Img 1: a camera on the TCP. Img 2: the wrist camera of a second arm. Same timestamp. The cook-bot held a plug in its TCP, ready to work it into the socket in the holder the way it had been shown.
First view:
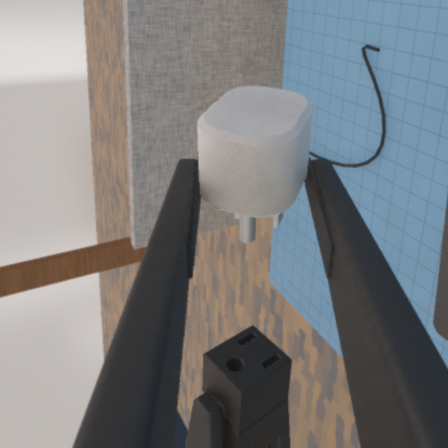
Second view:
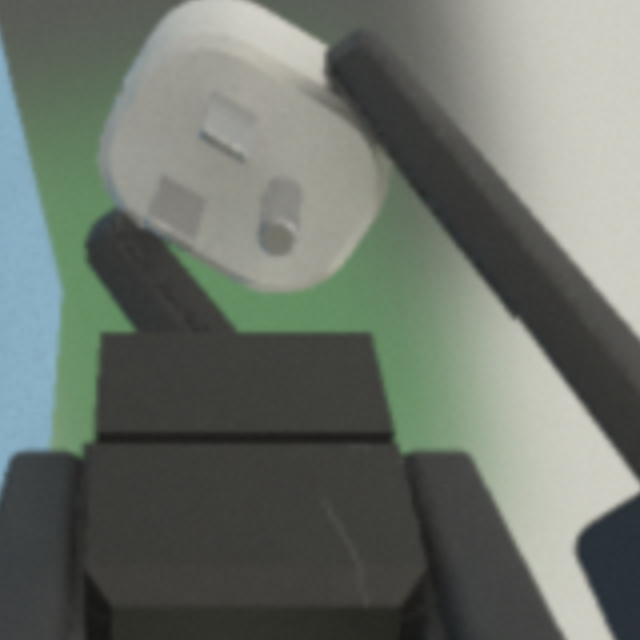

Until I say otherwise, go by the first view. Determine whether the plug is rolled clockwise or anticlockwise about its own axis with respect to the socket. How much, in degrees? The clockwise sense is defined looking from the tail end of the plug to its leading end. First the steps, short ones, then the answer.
Across its leading end, its midline runs from [232, 222] to [275, 233]
Matched to the socket, that would run from [239, 216] to [269, 239]
So it's rolled about 30° anticlockwise
Answer: anticlockwise, 30 degrees
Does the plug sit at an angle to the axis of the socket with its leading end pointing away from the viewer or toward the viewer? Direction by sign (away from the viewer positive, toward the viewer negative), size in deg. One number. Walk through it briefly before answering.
If it were straight, the plug would be seen about 58° from end-on
It's seen about 52° from end-on
Its tail end leans 58 - 52 = 6° toward the viewer, so its leading end points away from the viewer
Answer: 6
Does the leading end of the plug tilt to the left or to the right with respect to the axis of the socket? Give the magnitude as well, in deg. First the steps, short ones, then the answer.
Leading end at [253, 227]
30 mm back along its center line: [256, 143]
If it were straight, that would be at [259, 138]
The difference has a component of 3.0 px to the left
At about 3.47 px/mm, that's 3.0 / 3.47 = 0.9 mm
Its tail end leans asin(0.9 / 30) = 2° that way, so its leading end points to the right
Answer: right, 2 degrees
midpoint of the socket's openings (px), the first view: [247, 355]
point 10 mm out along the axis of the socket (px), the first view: [249, 333]
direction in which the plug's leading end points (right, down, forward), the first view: [-0.01, 0.90, 0.44]
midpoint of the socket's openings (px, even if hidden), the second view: [233, 436]
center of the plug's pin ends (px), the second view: [234, 213]
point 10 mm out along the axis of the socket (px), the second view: [229, 383]
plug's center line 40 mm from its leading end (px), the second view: [252, 117]
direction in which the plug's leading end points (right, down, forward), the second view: [-0.08, 0.36, -0.93]
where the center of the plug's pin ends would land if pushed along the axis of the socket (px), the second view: [256, 446]
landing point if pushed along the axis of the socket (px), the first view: [245, 360]
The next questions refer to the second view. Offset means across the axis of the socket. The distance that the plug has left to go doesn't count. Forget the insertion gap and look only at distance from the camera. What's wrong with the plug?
Too far from the camera.
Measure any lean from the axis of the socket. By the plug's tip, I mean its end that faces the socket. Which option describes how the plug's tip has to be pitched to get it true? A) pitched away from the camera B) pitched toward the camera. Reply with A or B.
A
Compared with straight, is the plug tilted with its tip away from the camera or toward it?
It's tilted with its tip toward the camera.
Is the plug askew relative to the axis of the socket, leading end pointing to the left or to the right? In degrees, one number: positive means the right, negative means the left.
-5
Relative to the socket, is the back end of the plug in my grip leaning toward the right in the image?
Yes
